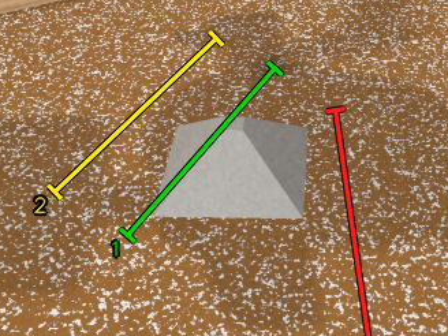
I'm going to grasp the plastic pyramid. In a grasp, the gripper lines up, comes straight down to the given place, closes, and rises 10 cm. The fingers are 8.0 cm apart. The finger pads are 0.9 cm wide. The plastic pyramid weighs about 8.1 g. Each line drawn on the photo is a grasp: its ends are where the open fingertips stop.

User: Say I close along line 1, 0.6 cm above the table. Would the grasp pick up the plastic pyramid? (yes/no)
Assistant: no
